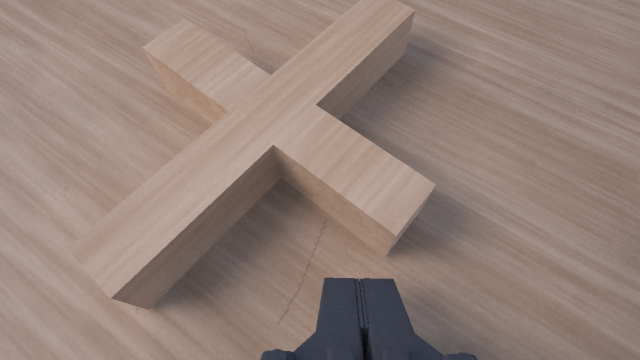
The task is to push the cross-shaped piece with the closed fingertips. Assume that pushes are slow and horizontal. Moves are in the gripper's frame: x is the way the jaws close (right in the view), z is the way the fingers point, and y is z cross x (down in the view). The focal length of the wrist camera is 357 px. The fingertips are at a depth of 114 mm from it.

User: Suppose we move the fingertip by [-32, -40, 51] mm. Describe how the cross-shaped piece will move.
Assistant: It slides along with almost no turn.
